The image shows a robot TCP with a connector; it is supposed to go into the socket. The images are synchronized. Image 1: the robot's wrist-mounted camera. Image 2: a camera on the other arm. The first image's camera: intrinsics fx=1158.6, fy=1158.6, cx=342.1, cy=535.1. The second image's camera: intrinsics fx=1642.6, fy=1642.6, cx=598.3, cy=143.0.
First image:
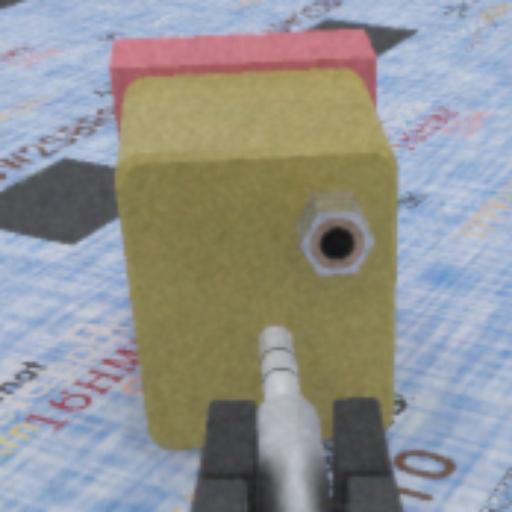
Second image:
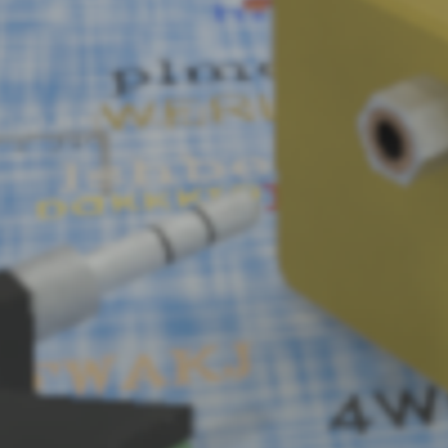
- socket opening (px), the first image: (337, 244)
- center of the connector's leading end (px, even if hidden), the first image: (275, 339)
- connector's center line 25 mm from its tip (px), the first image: (284, 407)
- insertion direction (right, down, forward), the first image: [-0.11, -0.61, 0.78]
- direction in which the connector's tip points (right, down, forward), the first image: [-0.11, -0.60, 0.79]
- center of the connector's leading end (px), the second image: (250, 205)
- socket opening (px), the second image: (389, 140)
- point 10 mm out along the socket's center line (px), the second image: (339, 163)
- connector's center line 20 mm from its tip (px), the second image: (138, 254)
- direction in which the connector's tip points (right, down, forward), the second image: [0.66, -0.33, 0.68]
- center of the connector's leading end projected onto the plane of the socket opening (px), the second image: (329, 170)
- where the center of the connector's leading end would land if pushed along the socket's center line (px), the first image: (270, 301)

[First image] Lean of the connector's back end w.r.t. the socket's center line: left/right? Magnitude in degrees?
0.4 degrees left

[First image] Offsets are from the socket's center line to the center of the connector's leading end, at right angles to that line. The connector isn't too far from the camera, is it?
Yes, it is.

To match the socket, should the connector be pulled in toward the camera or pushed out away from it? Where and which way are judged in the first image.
Pulled in

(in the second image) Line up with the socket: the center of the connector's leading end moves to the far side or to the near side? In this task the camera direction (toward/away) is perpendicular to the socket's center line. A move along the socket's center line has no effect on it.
near side
